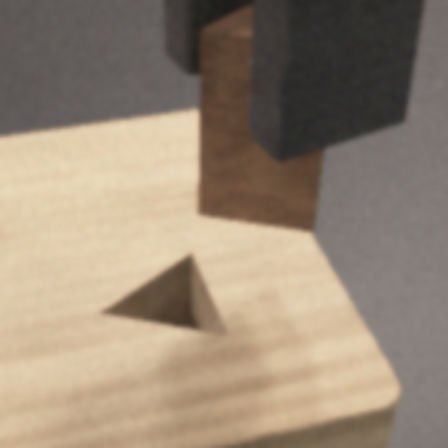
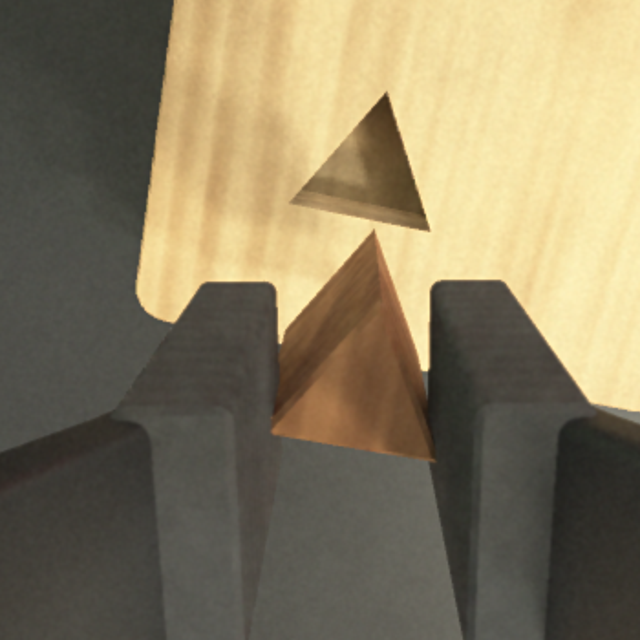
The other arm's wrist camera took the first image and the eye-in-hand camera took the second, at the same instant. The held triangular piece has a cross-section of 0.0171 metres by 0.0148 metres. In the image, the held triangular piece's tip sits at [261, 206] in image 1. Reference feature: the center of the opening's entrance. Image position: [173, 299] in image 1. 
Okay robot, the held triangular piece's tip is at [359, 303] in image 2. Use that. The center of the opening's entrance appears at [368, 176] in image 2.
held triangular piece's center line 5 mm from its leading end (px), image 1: [263, 179]
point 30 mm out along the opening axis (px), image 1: [173, 132]
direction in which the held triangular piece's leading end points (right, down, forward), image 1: [-0.03, 0.73, 0.68]
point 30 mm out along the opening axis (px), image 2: [373, 220]
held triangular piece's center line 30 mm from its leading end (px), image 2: [360, 401]
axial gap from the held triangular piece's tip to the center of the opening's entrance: 14 mm
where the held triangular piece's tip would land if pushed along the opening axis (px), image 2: [358, 274]
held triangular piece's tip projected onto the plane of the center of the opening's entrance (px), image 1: [256, 277]
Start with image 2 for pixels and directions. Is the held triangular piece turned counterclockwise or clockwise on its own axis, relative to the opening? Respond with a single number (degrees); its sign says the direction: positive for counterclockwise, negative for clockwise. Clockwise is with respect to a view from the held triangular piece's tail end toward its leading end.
+1
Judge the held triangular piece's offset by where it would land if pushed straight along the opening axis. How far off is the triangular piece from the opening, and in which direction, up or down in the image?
14 mm down
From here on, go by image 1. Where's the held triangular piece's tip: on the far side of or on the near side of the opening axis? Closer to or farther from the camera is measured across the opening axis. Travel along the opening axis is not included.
far side
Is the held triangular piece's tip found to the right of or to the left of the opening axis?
right
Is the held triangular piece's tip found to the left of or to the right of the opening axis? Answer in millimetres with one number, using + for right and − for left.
+13
